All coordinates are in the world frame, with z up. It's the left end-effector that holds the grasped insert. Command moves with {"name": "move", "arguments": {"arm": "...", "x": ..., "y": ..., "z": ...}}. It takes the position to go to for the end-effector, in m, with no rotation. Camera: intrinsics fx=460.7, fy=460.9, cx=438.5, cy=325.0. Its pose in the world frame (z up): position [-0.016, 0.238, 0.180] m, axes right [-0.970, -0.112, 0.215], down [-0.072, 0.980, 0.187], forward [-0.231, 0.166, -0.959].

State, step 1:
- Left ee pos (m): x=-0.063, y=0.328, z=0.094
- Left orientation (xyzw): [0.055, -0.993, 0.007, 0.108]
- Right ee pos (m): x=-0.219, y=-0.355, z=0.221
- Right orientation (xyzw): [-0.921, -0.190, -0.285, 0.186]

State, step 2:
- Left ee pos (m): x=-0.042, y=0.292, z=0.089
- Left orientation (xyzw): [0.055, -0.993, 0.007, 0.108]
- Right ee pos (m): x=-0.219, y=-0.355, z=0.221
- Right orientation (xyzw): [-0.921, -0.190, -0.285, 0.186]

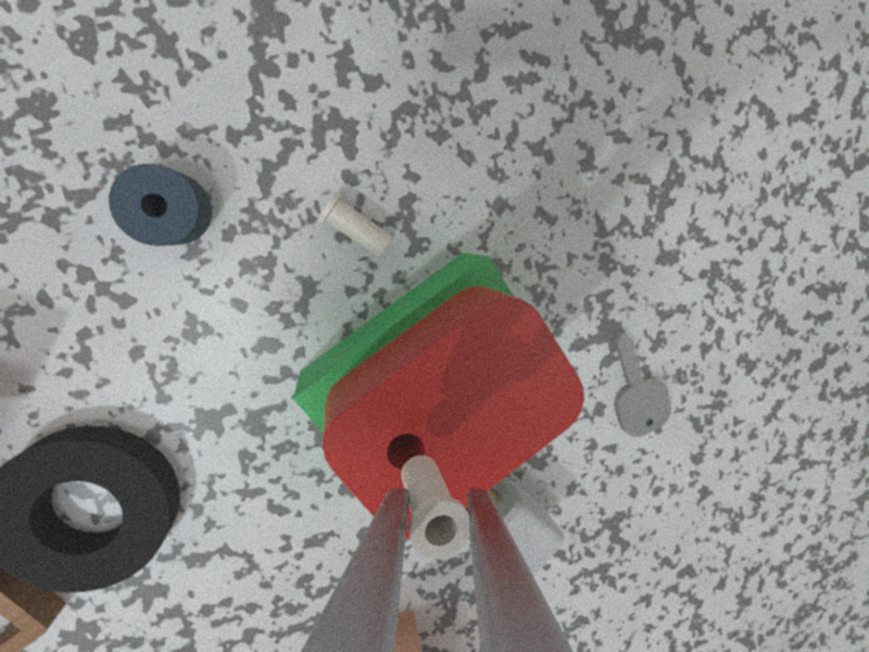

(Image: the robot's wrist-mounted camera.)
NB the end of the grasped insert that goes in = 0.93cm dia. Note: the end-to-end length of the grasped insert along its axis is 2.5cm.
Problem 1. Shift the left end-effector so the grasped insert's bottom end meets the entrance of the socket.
{"name": "move", "arguments": {"arm": "left", "x": -0.040, "y": 0.292, "z": 0.076}}
